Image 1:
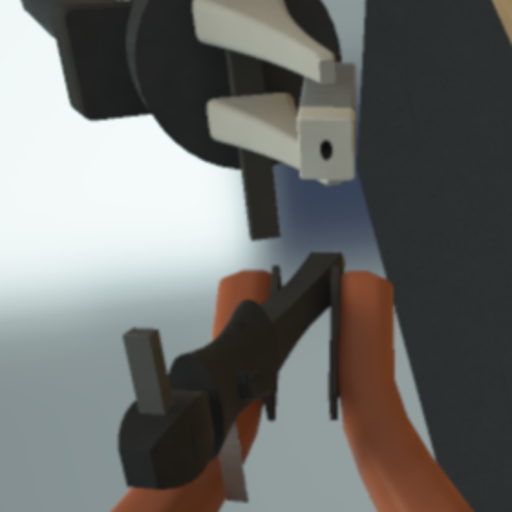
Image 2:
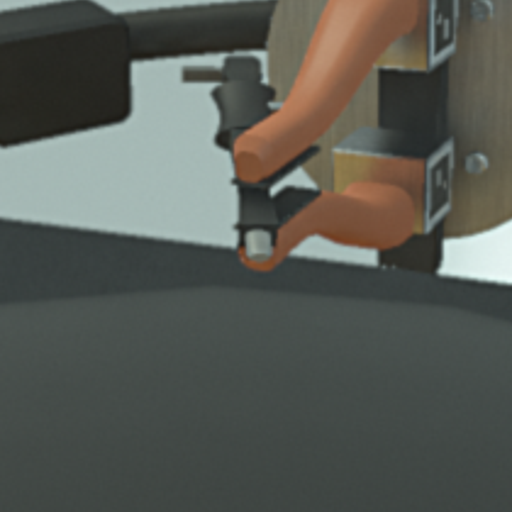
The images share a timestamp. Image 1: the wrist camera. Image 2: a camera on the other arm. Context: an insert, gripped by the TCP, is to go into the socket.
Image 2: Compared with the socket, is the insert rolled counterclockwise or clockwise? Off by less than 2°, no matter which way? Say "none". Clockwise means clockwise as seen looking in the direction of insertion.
Counterclockwise
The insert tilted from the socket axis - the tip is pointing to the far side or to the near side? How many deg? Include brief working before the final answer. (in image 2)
Tip at (259, 257)
50 mm back along its center line: (243, 94)
If it were straight, that would be at (293, 157)
The difference has a component of 50.1 px to the near side
At about 4.8 px/mm, that's 50.1 / 4.8 = 10.4 mm
Its back end leans asin(10.4 / 50) = 12° that way, so its tip points to the far side
=> Far side, 12°
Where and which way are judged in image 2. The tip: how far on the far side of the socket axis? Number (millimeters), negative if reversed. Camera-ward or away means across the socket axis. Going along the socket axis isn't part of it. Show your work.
Image 2: tip at (259, 257), socket at (242, 422)
Image 1: tip at (340, 261), socket at (326, 150)
Let g be the gap along the axis, d the offset away from image 2's camera, and s the offset to the right in image 2
s ≈ -4.6 mm
In image 2 it looks 27.3 mm out along the axis: 0.54 g - 0.84 d - 0.02 s = 27.3
In image 1 it looks 3.8 mm across the axis (right is positive): 0.91 d + 0.41 s = 3.8
Solving: g = 60.1 mm, d = 6.2 mm
=> 6.2
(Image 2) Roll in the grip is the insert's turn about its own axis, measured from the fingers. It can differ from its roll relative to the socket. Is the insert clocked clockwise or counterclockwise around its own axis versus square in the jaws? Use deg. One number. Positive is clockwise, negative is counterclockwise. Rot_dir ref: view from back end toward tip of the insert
-4
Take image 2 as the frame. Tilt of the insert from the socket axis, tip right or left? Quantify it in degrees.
Right, 15°
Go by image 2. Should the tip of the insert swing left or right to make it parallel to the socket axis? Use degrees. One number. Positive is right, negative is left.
-15
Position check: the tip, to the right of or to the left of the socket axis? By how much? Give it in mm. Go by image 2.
Left, 4.6 mm
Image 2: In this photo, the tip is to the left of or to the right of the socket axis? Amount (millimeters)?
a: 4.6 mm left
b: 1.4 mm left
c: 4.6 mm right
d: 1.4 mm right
a
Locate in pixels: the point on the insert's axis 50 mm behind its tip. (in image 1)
(197, 407)
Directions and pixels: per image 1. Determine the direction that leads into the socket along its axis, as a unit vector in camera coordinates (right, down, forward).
[-0.06, -0.62, 0.78]
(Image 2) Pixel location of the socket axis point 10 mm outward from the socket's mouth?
(253, 382)
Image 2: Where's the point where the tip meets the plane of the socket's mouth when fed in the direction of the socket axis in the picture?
(194, 451)
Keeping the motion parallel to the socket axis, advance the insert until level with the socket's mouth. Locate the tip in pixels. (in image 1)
(346, 123)
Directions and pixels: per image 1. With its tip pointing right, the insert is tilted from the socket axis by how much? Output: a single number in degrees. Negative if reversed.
17
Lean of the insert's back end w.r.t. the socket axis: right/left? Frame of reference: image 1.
Left
